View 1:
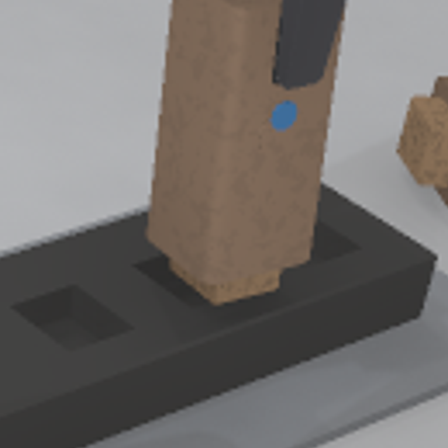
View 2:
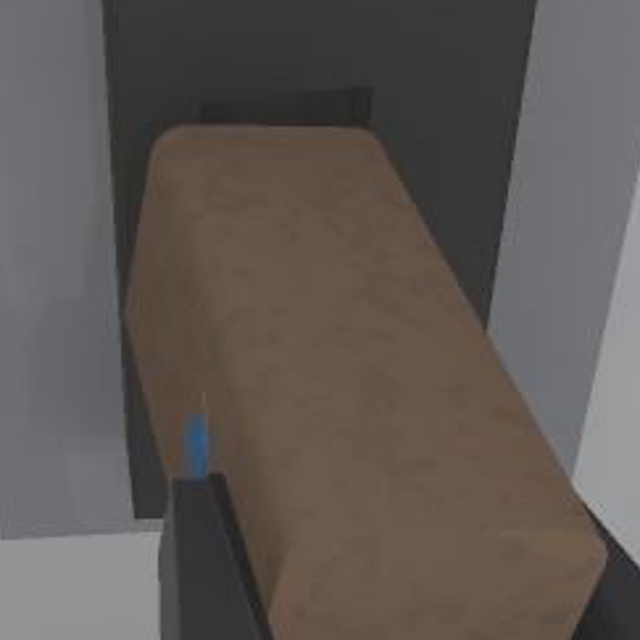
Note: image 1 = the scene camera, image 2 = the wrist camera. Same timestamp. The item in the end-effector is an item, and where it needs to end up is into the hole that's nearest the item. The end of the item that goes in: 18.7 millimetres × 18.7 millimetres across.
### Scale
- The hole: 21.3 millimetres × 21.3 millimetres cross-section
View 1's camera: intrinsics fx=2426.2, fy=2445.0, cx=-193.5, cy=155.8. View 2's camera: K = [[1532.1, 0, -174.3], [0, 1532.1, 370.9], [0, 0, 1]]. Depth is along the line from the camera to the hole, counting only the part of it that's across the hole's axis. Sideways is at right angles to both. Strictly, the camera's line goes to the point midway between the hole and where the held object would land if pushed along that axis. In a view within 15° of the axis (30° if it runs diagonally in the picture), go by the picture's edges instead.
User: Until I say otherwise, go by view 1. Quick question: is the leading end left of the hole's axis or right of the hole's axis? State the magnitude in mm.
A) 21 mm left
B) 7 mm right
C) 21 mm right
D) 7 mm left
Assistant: B

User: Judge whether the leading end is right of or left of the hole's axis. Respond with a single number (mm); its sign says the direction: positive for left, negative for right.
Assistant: -7

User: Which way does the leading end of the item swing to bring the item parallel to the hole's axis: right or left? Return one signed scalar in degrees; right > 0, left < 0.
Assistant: -5.5

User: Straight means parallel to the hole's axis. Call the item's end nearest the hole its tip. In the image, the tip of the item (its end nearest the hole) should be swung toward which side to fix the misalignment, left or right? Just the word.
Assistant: left

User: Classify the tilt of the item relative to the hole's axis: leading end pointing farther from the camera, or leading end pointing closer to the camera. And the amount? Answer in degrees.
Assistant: closer, 0.6 degrees

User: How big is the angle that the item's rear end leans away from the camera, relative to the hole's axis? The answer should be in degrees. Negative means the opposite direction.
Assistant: +0.6

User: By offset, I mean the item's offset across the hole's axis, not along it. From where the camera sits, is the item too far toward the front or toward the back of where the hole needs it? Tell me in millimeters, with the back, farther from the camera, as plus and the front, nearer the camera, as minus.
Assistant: -1 mm

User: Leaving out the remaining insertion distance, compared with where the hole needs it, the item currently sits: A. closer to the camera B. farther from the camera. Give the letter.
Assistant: A

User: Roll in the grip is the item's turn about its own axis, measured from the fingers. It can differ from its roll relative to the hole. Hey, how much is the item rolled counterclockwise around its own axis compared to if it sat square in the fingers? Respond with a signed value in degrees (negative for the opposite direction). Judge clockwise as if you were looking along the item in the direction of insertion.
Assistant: -1.1

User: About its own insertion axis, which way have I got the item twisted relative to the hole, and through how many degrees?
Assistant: Clockwise, through 10.5 degrees.

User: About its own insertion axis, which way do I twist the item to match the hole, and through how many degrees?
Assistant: Counterclockwise, through 10.5 degrees.

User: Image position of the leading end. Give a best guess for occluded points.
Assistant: (223,280)

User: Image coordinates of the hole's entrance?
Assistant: (192,276)

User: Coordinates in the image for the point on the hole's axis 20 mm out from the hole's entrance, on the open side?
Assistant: (208,205)

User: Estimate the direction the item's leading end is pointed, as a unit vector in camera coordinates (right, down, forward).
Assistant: [-0.03, 0.89, 0.46]

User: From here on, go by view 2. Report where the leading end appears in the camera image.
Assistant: (231,197)

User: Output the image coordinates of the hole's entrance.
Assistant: (283,163)

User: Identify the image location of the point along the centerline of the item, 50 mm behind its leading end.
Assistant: (328,445)

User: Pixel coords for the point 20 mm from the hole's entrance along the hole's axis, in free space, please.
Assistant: (307,256)

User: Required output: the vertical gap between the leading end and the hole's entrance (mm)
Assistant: 2 mm

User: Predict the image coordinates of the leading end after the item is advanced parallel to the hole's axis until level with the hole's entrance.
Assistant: (230,189)

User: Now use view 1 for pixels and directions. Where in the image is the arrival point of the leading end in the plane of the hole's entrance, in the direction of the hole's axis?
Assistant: (221,286)
